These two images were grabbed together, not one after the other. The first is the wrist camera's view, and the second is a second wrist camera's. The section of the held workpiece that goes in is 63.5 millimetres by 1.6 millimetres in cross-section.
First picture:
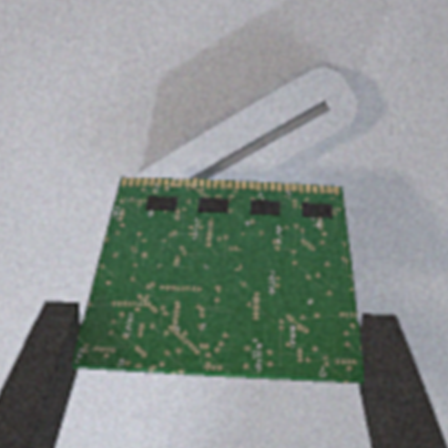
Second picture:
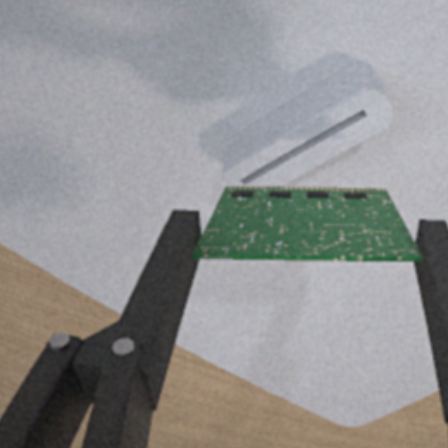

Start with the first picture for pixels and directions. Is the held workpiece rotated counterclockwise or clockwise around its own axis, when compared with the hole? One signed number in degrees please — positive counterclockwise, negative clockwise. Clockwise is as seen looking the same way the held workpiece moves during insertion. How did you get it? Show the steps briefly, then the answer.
Across its leading end, its midline runs from [124, 178] to [338, 187]
Matched to the hole, that would run from [147, 224] to [326, 135]
So it's rolled about 34° clockwise
So: -34
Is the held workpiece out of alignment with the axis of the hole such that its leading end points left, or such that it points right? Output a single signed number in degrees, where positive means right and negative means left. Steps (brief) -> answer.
Leading end at [231, 181]
50 mm back along its center line: [221, 310]
If it were straight, that would be at [210, 240]
The difference has a component of 10.3 px right
At about 4.46 px/mm, that's 10.3 / 4.46 = 2.3 mm
Its tail end leans asin(2.3 / 50) = 3° that way, so its leading end points left
So: -3
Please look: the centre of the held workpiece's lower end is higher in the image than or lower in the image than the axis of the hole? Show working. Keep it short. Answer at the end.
Leading end at [231, 181], hole at [240, 154]
Gap along the axis ≈ 30.8 mm
Pushed straight in, it lands at [239, 158]
Its miss has a component of 4.0 px down in the image
Scale that way ≈ 2.95 px/mm
Offset = 4.0 / 2.95 = 1.4 mm
So: Lower
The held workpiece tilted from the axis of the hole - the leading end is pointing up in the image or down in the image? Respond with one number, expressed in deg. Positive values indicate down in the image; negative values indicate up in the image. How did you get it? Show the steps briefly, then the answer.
Leading end at [231, 181]
50 mm back along its center line: [221, 310]
If it were straight, that would be at [210, 240]
The difference has a component of 76.1 px down in the image
At about 4.12 px/mm, that's 76.1 / 4.12 = 18.5 mm
Its tail end leans asin(18.5 / 50) = 22° that way, so its leading end points up in the image
So: -22
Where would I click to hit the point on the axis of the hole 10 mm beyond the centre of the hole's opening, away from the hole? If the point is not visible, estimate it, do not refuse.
[238, 161]
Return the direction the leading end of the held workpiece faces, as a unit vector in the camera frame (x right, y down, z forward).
[0.08, -0.76, 0.64]
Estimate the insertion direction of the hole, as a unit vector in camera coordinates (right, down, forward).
[0.13, -0.47, 0.87]
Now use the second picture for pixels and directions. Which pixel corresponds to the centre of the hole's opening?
[301, 148]
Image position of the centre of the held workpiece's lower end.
[306, 188]
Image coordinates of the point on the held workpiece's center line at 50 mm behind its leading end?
[307, 233]
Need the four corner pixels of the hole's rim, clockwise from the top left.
[239, 180], [363, 109], [367, 115], [244, 185]
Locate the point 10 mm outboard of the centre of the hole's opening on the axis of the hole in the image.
[302, 161]
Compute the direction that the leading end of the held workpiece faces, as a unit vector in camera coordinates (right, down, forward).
[0.01, -0.37, 0.93]
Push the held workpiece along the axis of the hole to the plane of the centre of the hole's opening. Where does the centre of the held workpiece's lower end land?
[301, 146]
